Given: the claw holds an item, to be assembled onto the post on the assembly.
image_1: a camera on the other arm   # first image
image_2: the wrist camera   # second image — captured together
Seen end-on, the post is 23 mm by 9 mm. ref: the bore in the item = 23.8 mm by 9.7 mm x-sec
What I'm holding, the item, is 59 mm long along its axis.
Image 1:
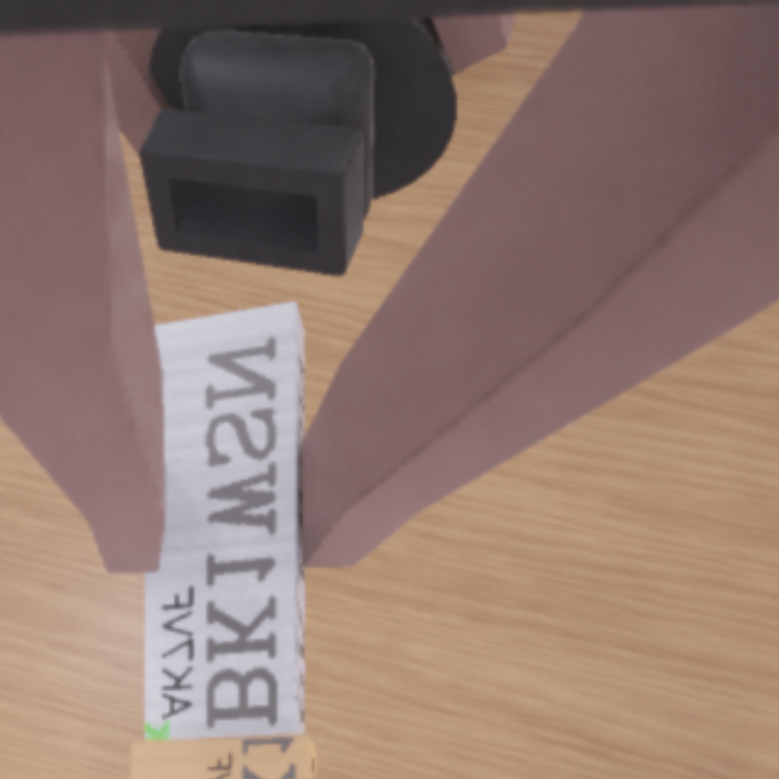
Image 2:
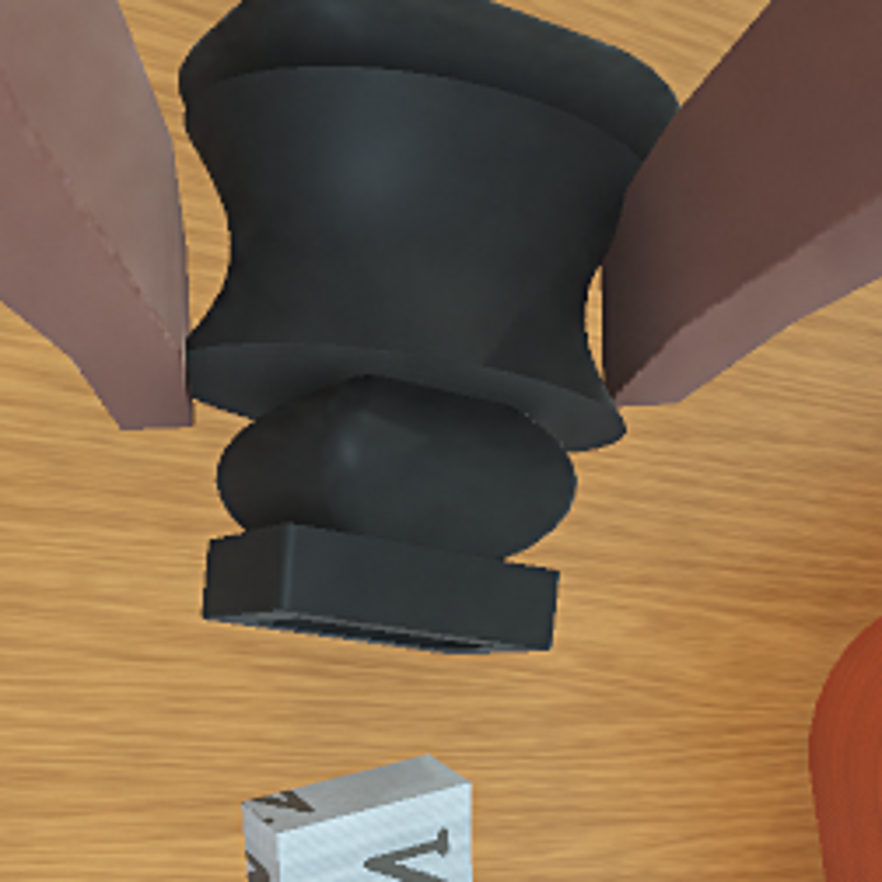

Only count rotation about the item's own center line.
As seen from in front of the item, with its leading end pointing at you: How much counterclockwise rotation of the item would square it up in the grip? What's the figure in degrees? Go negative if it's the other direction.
27.0

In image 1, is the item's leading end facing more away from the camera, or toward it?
Toward
